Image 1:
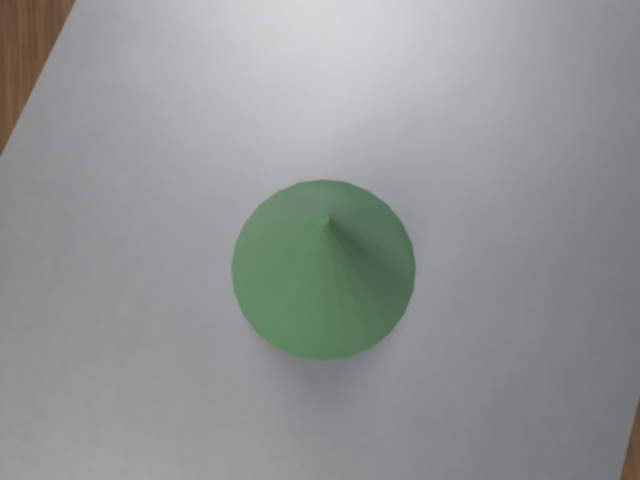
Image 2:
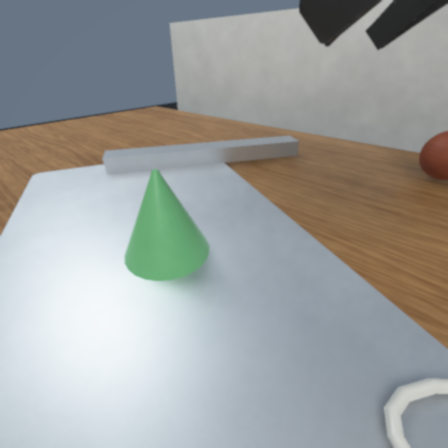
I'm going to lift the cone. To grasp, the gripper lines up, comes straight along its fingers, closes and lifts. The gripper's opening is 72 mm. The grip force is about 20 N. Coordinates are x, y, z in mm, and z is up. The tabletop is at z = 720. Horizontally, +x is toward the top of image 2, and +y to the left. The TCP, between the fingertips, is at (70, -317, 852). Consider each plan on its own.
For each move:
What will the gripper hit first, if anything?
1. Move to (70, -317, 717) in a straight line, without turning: The table
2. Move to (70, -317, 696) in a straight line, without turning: The table
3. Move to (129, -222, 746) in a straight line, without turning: Nothing
